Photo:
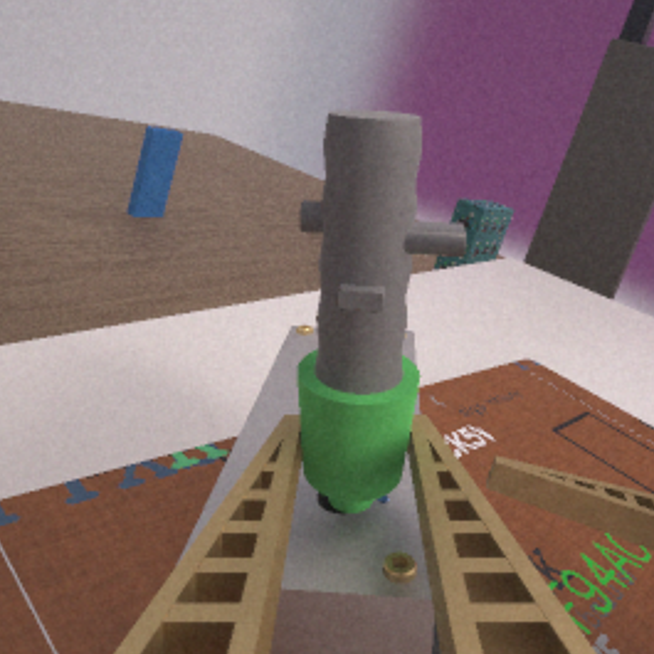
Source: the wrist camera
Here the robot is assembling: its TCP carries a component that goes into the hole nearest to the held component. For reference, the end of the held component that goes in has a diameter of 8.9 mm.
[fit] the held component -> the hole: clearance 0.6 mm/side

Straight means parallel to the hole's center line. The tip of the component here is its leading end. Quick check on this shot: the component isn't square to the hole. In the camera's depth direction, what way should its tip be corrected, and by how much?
Toward the camera, 4.4°
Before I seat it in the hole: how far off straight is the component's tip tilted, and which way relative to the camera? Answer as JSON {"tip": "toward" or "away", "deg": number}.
{"tip": "away", "deg": 4.4}
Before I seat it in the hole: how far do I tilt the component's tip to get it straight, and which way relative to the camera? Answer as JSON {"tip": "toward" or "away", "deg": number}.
{"tip": "toward", "deg": 4.4}
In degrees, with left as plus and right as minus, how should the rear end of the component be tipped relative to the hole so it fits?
+1.7°
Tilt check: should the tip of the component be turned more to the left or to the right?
right
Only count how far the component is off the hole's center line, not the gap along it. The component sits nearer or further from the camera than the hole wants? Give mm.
Nearer, 2 mm.
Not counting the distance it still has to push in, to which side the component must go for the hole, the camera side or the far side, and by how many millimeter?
To the far side, 2 mm.
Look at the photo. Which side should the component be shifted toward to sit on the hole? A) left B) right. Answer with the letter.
A
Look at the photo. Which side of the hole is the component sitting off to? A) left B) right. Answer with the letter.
B
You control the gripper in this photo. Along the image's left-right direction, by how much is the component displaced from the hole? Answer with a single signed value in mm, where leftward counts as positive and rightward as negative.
-2 mm
